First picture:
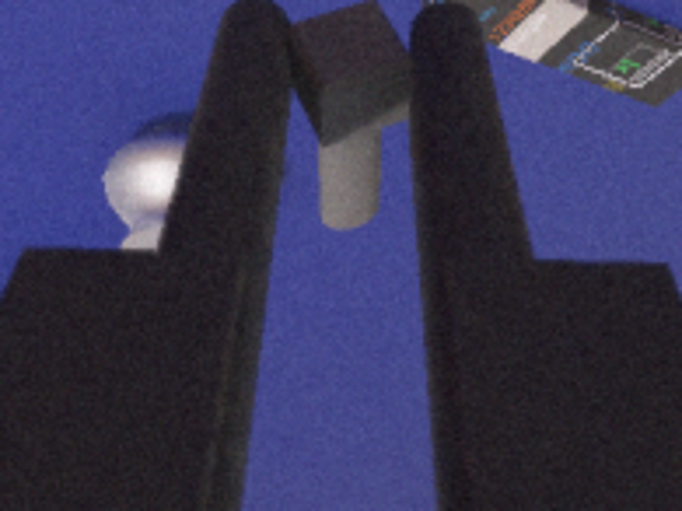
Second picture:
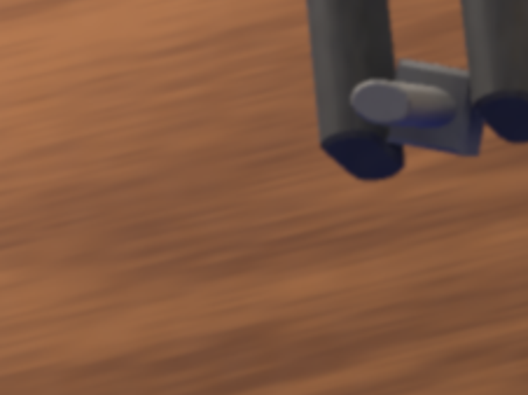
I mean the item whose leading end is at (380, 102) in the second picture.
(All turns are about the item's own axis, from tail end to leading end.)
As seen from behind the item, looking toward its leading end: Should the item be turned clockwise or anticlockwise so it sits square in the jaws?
Clockwise

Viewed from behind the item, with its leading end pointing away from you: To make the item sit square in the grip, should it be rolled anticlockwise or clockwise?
Clockwise

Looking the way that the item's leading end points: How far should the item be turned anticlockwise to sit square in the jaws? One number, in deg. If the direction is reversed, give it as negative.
-24
